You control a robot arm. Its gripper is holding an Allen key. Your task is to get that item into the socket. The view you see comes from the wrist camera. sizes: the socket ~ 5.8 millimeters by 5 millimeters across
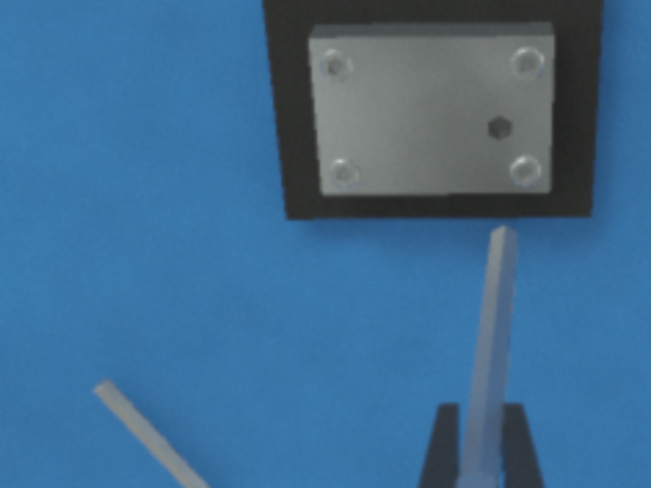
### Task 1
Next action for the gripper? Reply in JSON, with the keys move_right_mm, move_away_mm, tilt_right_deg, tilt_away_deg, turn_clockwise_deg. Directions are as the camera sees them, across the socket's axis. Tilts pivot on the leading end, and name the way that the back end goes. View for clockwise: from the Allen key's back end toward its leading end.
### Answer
{"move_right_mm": 0.2, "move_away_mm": -5.7, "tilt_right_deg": 4, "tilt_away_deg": 2, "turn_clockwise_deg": 0}

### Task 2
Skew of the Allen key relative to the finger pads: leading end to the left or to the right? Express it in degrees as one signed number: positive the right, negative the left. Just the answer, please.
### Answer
4

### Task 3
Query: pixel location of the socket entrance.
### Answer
(500, 128)

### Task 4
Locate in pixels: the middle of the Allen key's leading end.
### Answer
(504, 238)

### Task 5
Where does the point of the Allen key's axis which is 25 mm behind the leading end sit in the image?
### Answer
(498, 298)

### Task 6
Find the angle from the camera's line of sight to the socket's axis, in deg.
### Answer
19

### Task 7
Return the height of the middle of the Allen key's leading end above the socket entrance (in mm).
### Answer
44.6

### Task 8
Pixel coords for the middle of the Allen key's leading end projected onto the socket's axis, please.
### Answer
(504, 209)

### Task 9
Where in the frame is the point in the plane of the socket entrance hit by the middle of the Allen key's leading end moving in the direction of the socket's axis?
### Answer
(500, 153)

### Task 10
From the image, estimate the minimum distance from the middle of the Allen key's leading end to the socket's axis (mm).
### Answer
5.7
